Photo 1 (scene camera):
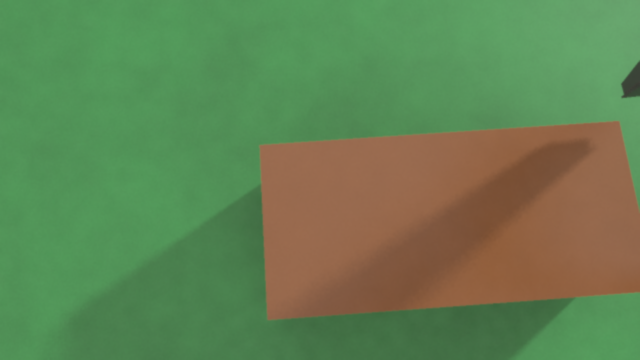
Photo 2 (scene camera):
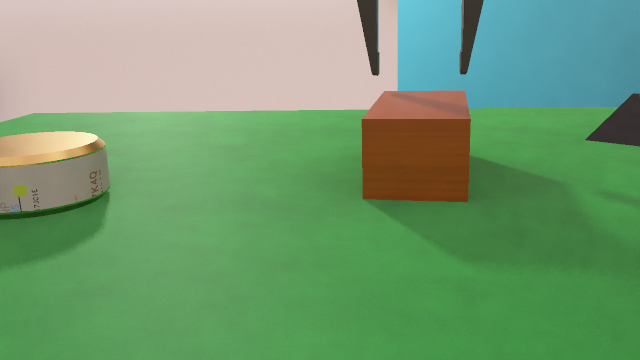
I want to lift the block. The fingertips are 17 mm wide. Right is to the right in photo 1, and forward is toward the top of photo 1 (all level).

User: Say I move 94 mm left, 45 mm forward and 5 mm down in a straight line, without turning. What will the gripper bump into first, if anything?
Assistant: Nothing
